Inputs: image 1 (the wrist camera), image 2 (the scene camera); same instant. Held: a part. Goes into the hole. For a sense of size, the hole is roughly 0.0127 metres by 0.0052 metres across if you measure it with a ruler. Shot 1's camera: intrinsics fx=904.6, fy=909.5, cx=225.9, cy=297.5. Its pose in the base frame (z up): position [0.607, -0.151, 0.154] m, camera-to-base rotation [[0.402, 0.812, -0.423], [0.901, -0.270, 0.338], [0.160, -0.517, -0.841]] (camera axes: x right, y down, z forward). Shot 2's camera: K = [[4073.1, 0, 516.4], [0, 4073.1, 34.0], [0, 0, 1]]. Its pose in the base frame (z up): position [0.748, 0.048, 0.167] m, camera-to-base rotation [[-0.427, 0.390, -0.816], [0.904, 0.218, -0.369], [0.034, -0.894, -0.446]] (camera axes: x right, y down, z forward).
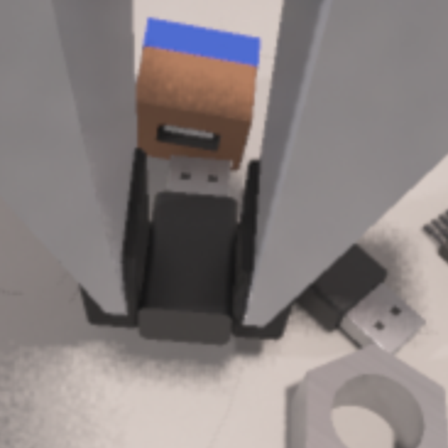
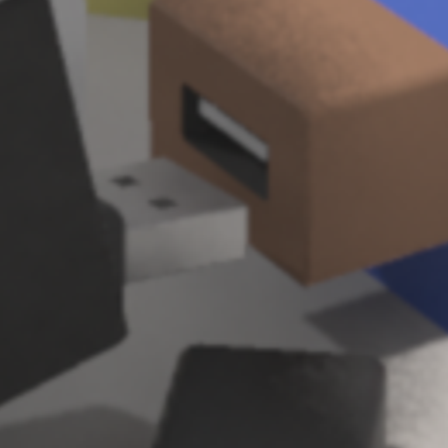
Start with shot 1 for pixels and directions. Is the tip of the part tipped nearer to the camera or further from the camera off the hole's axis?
further
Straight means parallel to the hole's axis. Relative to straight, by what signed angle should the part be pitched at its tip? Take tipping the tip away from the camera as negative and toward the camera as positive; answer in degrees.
+5.8°
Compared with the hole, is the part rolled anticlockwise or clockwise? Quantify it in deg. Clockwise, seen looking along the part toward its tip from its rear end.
anticlockwise, 5.5°
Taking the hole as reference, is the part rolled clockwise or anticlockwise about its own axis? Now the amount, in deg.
anticlockwise, 5.5°
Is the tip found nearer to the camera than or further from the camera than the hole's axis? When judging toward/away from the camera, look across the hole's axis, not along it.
further
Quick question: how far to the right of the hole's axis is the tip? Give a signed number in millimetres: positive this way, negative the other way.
3.1
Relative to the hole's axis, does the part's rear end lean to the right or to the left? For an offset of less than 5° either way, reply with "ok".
ok
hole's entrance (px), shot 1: (188, 137)
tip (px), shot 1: (200, 165)
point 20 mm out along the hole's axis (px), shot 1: (177, 218)
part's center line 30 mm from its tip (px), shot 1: (189, 282)
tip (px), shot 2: (205, 206)
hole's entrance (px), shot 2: (224, 141)
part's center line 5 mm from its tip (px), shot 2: (150, 218)
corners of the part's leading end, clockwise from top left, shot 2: (164, 155), (249, 204), (247, 259), (162, 209)
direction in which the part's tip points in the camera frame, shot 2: [0.79, -0.15, 0.59]
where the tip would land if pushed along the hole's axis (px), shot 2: (246, 194)
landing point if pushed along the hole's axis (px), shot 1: (202, 151)
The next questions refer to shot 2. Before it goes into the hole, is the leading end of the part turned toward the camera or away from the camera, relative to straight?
away
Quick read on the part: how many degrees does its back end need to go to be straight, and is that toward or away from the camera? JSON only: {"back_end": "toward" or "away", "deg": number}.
{"back_end": "away", "deg": 3.9}
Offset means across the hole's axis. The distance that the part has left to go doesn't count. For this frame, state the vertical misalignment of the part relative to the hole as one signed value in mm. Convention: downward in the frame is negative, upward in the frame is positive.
-4.4 mm
